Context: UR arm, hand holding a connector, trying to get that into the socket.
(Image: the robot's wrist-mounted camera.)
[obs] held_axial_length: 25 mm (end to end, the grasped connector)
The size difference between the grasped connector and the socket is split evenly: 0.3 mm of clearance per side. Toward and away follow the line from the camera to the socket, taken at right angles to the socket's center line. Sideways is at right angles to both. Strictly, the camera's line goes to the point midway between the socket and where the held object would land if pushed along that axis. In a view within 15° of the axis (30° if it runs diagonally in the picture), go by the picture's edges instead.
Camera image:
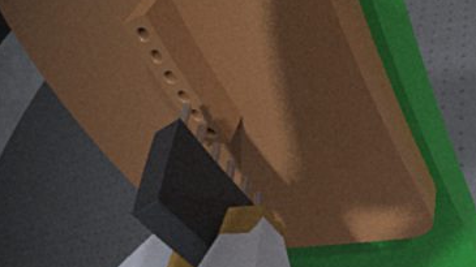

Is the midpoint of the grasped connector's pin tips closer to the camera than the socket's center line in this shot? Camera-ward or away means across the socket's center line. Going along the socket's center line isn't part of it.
no
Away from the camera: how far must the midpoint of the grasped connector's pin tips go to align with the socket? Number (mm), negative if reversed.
-2.5
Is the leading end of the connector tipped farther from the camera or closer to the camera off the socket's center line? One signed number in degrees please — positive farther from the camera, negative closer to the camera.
15
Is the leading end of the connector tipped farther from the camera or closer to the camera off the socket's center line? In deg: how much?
15° farther
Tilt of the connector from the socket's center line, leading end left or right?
left
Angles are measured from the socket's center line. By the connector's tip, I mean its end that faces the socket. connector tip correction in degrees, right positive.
8
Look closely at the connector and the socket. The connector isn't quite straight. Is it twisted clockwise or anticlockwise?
anticlockwise
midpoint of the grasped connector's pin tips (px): (224, 155)
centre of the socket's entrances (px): (176, 87)
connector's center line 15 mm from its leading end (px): (214, 217)
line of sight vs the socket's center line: 54°
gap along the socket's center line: 5.8 mm
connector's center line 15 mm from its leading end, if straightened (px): (199, 224)
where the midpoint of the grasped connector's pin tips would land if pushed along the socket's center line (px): (233, 131)
